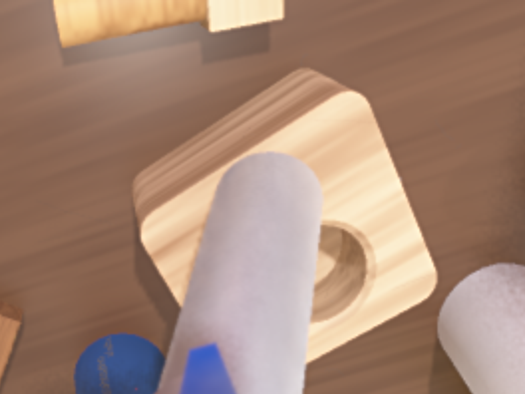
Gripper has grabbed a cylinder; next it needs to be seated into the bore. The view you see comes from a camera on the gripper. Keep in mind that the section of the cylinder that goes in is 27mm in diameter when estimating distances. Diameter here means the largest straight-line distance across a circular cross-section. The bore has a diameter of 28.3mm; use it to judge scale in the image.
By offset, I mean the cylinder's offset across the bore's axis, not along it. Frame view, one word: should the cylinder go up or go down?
down
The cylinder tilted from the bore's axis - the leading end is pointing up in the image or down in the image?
up
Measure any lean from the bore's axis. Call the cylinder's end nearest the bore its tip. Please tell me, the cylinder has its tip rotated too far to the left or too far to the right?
Too far to the right.
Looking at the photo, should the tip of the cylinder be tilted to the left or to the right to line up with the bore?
To the left.
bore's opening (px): [318, 278]
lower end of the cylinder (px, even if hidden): [268, 199]
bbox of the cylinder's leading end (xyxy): [222, 155, 315, 240]
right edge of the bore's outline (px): [368, 278]
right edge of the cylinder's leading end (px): [314, 205]
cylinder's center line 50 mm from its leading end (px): [244, 319]
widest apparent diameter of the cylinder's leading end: 92 px
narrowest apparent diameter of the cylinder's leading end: 84 px
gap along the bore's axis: 7.9 mm
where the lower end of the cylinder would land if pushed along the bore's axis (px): [262, 191]
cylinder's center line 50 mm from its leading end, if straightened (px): [317, 265]
